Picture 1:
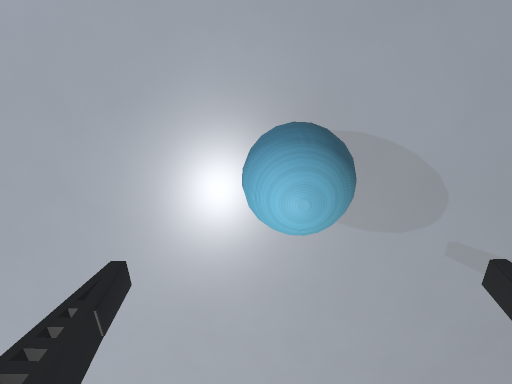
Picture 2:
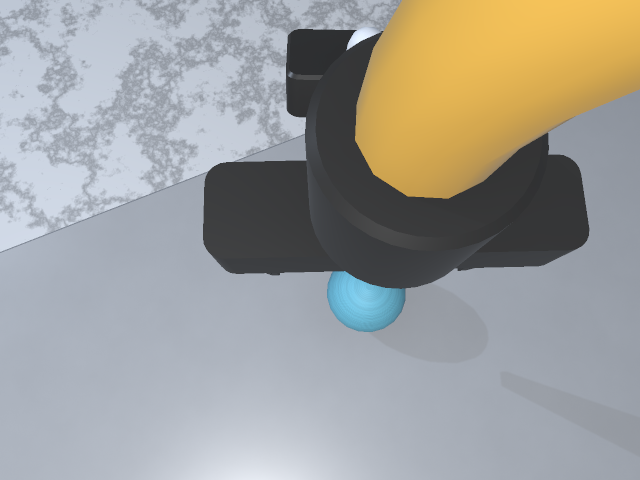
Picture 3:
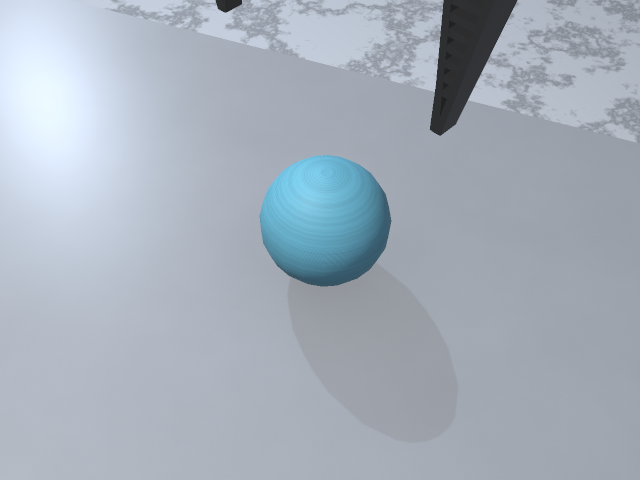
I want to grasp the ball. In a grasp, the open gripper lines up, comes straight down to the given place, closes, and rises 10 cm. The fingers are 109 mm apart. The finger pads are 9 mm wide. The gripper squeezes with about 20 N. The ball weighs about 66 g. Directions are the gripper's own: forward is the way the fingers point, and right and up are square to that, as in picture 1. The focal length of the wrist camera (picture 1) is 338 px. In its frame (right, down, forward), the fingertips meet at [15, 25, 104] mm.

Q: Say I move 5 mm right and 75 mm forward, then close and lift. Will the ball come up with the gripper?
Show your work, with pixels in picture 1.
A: Open fingertips: [192, 177] and [408, 174]
Their height above the table: 37 mm
Way in: clear.
The fingers overlap it by 22 mm from their tips.
Width at the pads: 56 mm
Once gripped, the pads press on it about 10° from head-on.
Weight: about 66 g
Center of mass: [298, 179], 5 mm horizontally from the middle of where it's gripped
The pads can hold that.
Answer: Yes.
